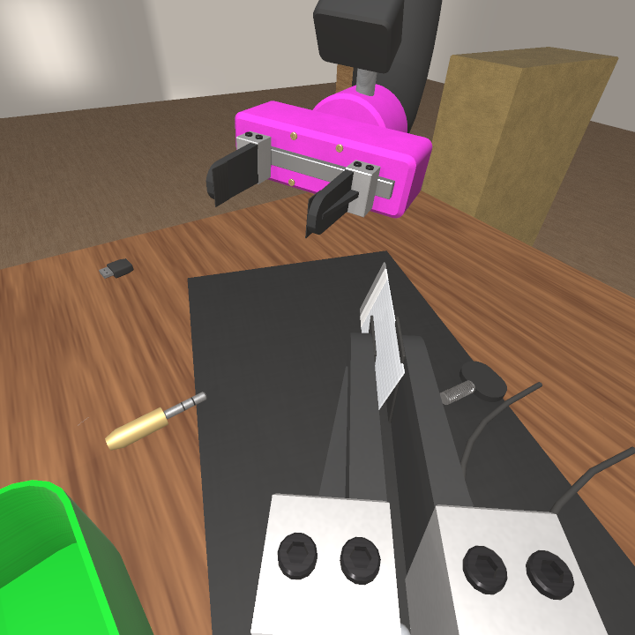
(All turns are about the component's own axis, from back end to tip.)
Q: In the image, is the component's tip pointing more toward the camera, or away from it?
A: Away

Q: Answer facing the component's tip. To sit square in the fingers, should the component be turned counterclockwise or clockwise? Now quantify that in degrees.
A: Clockwise, 17.7°

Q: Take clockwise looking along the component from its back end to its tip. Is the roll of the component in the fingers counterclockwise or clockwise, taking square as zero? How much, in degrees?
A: Clockwise, 17.7°

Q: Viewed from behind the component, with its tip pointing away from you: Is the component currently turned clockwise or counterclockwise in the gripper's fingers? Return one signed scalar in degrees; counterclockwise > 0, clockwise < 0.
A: -17.7

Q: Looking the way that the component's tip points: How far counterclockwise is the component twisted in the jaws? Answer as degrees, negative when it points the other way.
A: -17.7
